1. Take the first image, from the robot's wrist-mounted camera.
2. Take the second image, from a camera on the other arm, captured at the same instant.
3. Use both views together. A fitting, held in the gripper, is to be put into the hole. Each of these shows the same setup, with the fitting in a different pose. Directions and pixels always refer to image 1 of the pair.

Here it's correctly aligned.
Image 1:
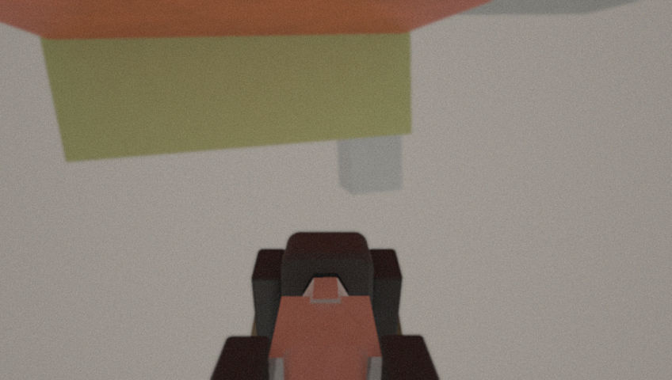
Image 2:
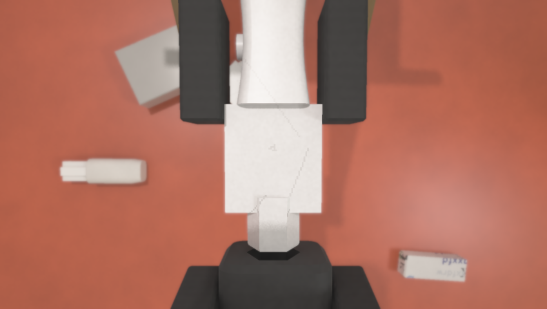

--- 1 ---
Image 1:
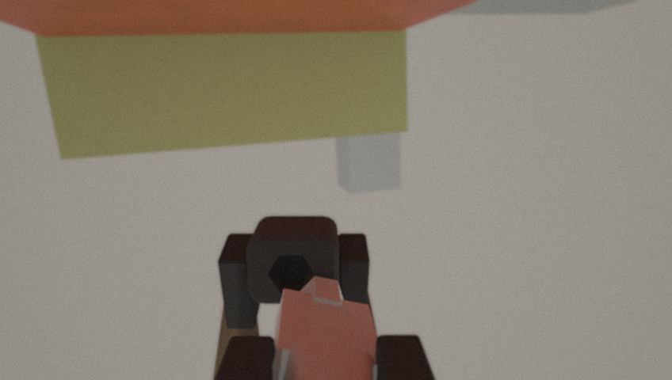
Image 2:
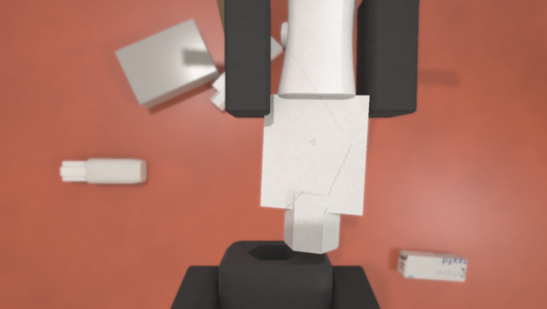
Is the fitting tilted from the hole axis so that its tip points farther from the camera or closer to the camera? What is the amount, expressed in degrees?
Farther, 0.4°
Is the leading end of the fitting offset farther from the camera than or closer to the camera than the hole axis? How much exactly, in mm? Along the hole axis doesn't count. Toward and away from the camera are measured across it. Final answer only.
Farther, 3.3 mm
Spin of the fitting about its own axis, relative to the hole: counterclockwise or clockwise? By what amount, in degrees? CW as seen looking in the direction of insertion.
Clockwise, 13.7°
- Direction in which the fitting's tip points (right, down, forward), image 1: [-0.07, -0.25, 0.97]

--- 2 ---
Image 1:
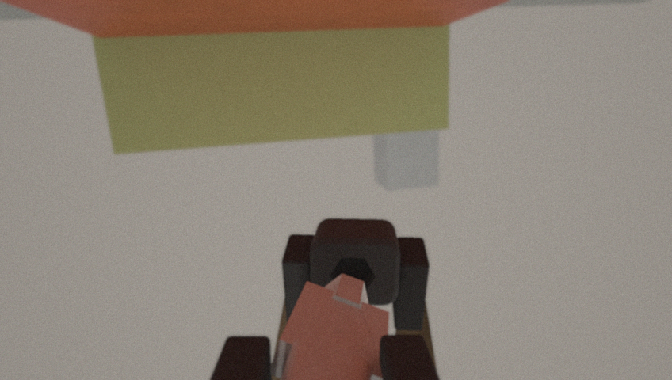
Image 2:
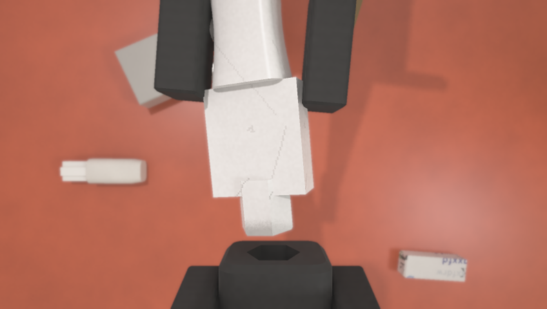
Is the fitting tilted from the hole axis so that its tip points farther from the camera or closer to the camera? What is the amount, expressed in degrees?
Closer, 0.9°
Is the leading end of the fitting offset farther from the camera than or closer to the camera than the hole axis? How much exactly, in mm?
Farther, 1.9 mm
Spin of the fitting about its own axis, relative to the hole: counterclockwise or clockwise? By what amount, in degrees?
Clockwise, 17.9°
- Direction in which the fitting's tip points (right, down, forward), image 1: [0.14, -0.27, 0.95]
